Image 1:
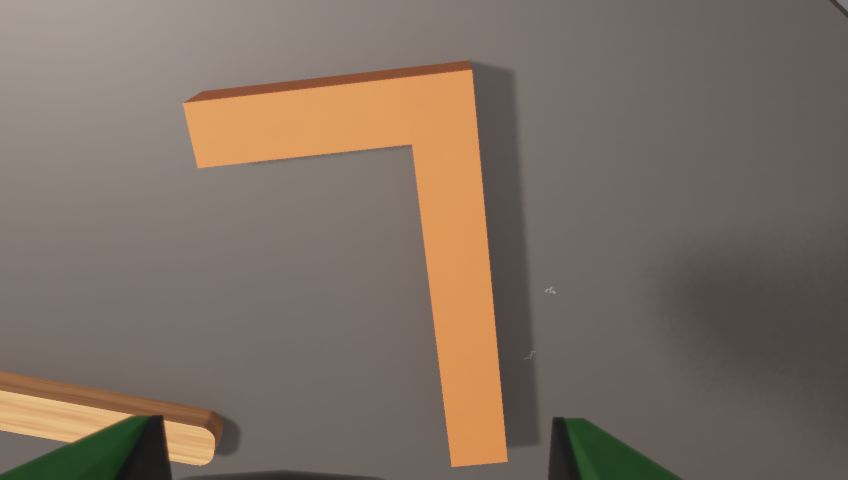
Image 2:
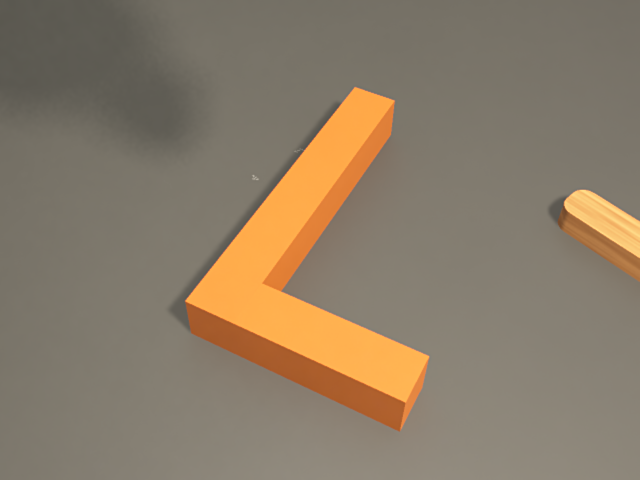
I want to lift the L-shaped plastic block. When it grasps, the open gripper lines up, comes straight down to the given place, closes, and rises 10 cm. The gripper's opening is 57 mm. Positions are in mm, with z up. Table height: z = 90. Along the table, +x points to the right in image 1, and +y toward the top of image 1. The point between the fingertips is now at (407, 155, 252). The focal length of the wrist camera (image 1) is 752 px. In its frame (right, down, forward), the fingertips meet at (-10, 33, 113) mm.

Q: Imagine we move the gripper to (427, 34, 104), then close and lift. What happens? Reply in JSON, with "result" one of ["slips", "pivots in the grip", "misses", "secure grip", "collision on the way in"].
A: {"result": "misses"}
